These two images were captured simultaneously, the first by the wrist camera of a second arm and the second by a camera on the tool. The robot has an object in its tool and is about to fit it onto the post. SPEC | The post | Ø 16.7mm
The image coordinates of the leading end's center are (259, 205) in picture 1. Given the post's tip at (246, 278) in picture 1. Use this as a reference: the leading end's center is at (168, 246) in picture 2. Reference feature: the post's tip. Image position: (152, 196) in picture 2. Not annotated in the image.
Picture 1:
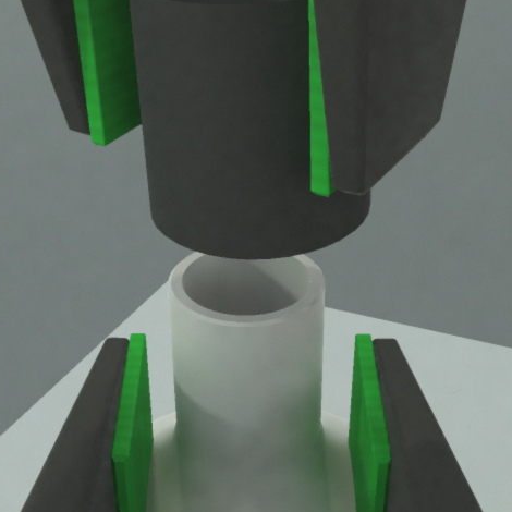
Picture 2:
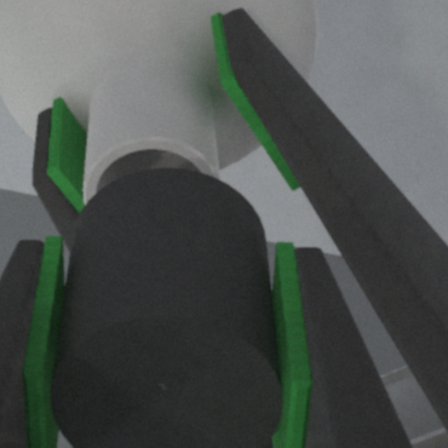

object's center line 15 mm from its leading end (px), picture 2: (167, 339)
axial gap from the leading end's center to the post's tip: 9.4 mm
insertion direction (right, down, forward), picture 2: [0.03, -0.50, 0.86]
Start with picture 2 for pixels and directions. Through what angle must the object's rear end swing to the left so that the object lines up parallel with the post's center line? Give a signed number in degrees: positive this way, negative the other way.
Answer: -1.7
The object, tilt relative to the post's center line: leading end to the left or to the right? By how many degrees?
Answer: right, 1.7 deg
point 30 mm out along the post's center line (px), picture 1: (241, 0)
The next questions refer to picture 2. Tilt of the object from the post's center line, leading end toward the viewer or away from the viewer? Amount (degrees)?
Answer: toward, 0.2 deg
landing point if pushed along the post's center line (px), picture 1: (260, 284)
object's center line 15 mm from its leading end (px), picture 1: (254, 62)
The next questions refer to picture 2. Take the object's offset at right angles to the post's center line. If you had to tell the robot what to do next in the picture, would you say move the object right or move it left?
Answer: I'd say move it left.
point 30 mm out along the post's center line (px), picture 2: (153, 378)
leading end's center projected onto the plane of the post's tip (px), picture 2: (167, 197)
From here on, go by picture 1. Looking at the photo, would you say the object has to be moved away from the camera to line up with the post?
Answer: Yes
